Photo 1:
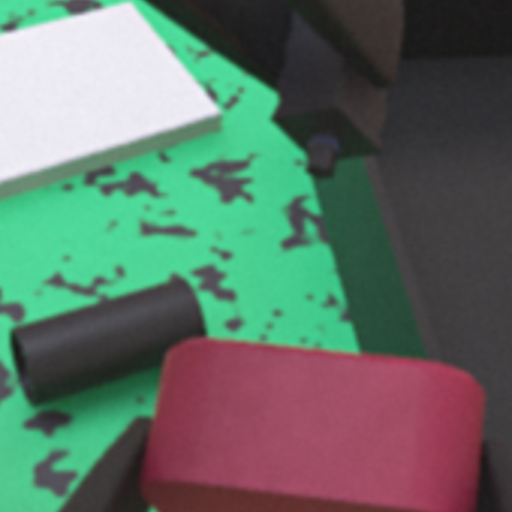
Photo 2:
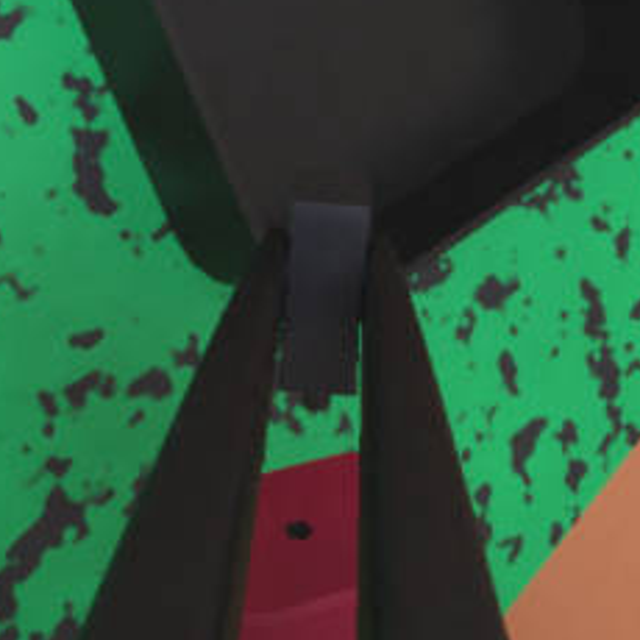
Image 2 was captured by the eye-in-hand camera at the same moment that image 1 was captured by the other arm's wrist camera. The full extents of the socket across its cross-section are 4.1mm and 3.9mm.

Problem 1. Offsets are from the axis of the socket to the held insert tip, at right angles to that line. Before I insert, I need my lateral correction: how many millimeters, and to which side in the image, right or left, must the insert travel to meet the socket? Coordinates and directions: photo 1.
2.8 mm, right

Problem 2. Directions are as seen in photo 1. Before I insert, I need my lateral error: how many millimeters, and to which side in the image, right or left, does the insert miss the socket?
2.8 mm, left

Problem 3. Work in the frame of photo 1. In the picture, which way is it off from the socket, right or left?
left

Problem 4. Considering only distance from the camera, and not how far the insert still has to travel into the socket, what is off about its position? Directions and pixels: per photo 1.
It is too close to the camera

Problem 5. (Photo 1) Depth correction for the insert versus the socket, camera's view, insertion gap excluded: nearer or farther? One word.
farther

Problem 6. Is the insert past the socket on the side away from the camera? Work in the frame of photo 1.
No
